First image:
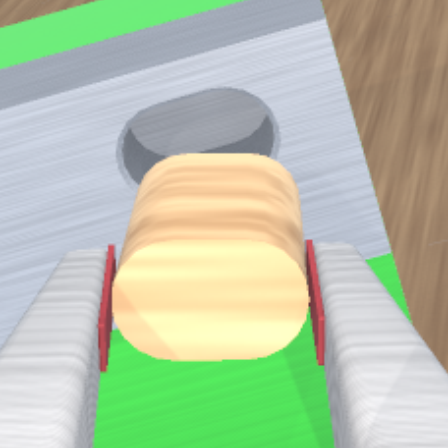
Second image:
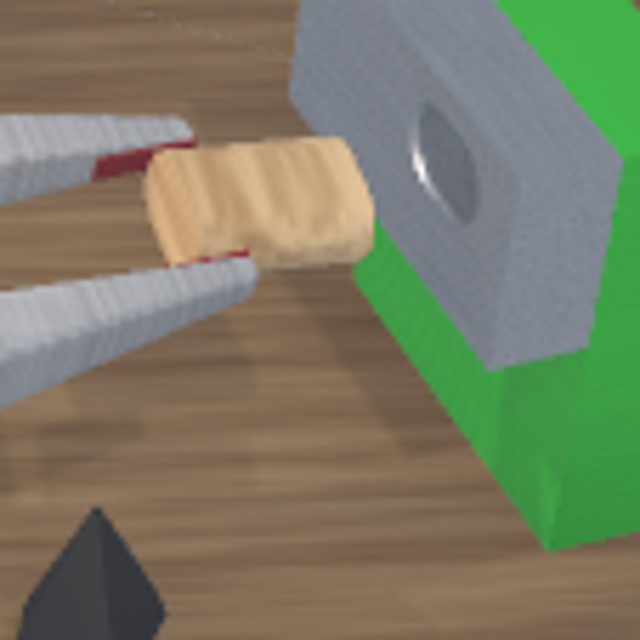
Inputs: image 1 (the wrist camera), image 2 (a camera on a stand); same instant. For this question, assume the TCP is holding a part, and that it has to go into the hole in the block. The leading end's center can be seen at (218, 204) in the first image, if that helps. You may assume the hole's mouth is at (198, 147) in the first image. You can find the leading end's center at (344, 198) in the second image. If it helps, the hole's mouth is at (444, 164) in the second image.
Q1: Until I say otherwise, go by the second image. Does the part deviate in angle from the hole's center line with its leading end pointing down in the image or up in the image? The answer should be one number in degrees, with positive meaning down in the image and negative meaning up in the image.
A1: 5.7
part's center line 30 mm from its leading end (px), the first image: (210, 295)
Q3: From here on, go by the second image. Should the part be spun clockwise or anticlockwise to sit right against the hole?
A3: anticlockwise
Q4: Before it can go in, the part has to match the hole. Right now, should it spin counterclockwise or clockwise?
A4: counterclockwise
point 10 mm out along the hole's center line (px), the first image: (198, 176)
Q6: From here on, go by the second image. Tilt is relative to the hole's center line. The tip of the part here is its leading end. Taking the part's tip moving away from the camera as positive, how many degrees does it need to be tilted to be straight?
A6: -4.6°
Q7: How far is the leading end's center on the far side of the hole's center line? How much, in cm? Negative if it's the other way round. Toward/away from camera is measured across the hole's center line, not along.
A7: -0.18
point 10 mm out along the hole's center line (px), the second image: (390, 175)
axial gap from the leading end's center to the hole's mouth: 1.95 cm
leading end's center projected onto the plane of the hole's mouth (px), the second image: (451, 175)
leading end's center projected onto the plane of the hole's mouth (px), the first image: (216, 144)
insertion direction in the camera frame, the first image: [-0.07, -0.33, 0.94]
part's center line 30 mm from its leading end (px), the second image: (179, 213)
